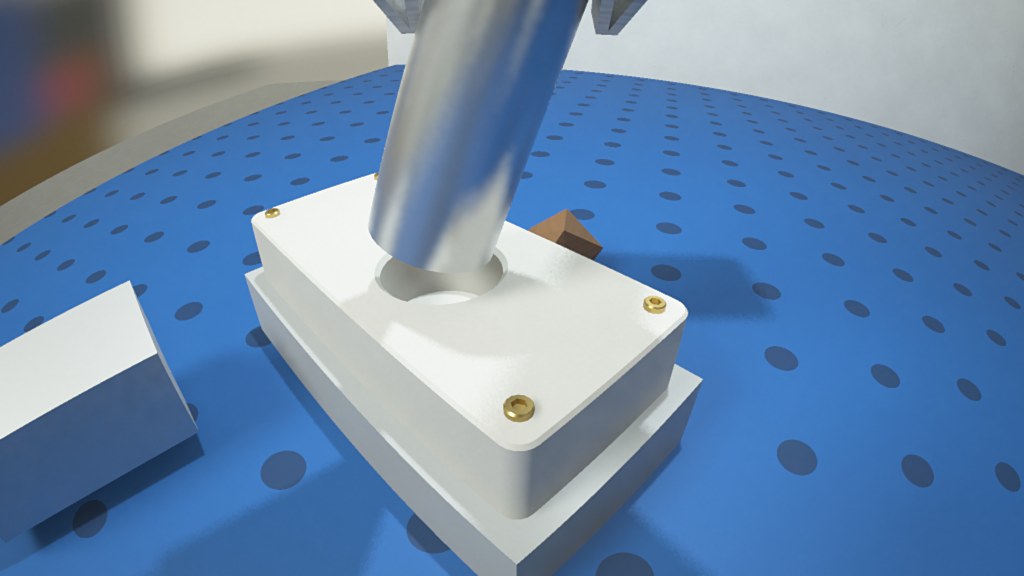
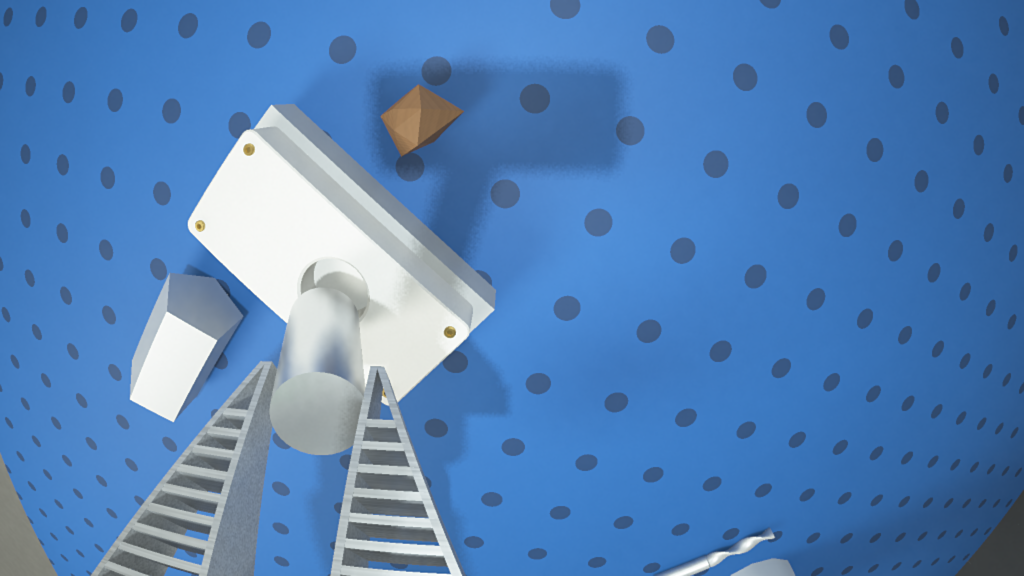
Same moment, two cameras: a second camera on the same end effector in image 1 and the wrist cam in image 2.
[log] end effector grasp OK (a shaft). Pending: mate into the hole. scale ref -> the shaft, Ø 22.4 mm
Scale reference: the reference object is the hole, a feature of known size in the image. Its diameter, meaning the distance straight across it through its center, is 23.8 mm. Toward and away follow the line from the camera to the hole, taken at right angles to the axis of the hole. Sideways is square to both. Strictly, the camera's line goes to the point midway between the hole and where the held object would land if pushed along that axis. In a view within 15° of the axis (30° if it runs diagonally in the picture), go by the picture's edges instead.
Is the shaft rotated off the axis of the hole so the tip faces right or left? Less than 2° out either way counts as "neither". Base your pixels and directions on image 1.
Left

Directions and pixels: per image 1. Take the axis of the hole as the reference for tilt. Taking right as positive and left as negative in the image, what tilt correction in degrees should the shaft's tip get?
17.8°

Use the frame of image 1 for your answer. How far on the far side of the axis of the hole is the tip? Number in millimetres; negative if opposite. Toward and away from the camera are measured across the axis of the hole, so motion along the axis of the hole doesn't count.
-5.1

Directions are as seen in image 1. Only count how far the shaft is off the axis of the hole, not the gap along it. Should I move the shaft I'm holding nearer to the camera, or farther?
I should move it farther.

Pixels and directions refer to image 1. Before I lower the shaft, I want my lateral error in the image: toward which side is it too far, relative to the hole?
The left.

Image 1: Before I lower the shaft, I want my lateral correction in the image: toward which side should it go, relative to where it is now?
The right.

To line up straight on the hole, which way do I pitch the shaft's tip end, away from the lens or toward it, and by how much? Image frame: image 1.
Toward the lens, 3.5°
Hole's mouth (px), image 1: (440, 265)
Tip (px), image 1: (431, 234)
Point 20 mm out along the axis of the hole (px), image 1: (434, 166)
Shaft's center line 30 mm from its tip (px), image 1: (482, 67)
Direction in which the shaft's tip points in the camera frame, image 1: [-0.32, 0.79, 0.53]
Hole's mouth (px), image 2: (332, 294)
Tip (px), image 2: (324, 321)
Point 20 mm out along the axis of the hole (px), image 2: (310, 319)
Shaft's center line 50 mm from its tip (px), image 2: (319, 411)
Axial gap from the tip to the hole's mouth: 9.4 mm
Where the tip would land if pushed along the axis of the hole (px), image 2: (333, 309)
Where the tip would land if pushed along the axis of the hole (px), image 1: (435, 280)

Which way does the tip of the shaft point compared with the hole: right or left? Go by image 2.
Left

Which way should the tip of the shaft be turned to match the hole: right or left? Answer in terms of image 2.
Right
